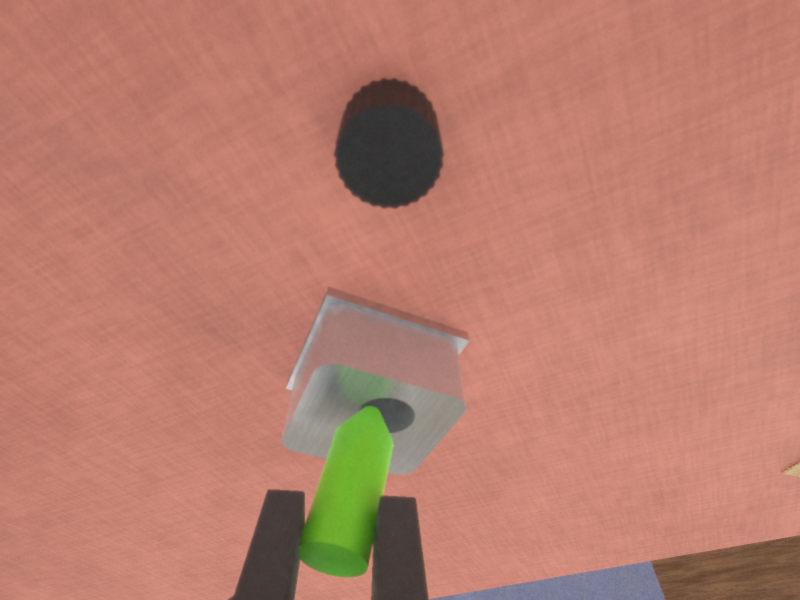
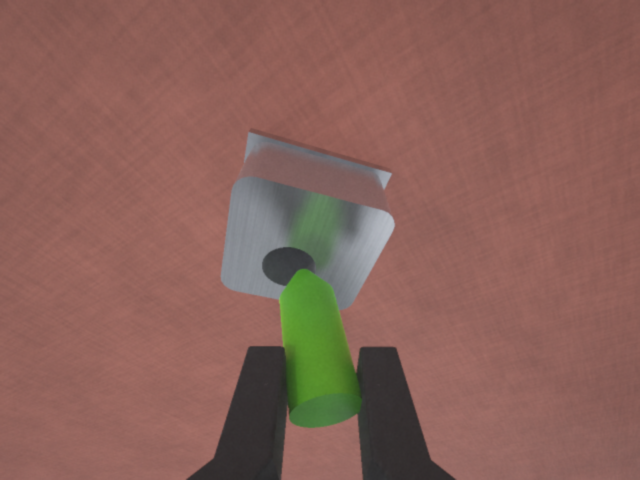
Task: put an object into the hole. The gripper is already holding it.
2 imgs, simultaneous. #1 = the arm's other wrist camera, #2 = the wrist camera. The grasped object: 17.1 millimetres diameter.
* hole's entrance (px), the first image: (385,416)
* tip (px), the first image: (371,411)
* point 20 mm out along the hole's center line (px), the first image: (384,476)
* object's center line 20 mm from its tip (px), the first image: (355,470)
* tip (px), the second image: (303,274)
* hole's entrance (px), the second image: (289,267)
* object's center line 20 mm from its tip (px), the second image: (311,324)
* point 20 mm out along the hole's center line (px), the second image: (282,317)
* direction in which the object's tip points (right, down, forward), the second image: [-0.17, -0.62, 0.77]
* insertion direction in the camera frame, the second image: [0.01, -0.62, 0.79]
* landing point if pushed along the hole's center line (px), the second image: (303,273)
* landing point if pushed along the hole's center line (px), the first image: (371,410)
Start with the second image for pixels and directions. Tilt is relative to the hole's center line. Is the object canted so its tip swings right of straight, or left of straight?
Left
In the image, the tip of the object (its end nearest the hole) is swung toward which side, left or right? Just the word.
left
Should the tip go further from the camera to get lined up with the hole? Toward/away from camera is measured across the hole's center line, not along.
no
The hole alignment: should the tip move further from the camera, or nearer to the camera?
nearer
